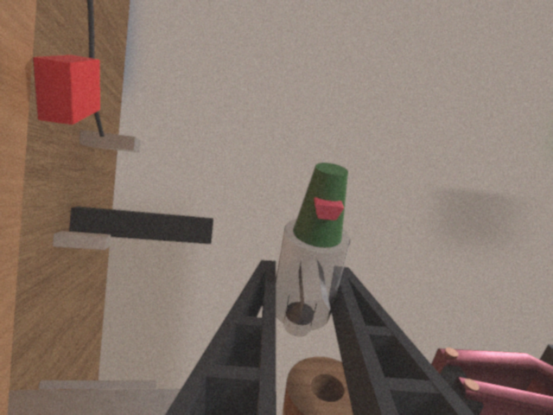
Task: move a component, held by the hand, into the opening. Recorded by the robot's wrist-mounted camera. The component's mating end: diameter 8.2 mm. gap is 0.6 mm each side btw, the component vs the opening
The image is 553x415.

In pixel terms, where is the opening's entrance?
(327, 387)
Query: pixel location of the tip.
(296, 326)
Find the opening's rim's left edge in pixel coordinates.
(310, 383)
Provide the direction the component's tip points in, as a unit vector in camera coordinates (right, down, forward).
[-0.14, 0.88, 0.45]
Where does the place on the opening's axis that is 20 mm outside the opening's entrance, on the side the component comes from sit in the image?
(338, 329)
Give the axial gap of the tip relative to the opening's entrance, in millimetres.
11.5 mm
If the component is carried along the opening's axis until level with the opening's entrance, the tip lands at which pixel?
(292, 357)
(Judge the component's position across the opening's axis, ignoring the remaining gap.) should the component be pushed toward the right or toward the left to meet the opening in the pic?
toward the right
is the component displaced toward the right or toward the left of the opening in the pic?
toward the left
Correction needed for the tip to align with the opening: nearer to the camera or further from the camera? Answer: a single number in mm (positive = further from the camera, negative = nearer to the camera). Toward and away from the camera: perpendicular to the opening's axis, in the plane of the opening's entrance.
-8.2
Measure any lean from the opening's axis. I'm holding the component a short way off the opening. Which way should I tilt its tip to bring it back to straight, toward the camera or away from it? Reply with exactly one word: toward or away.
toward
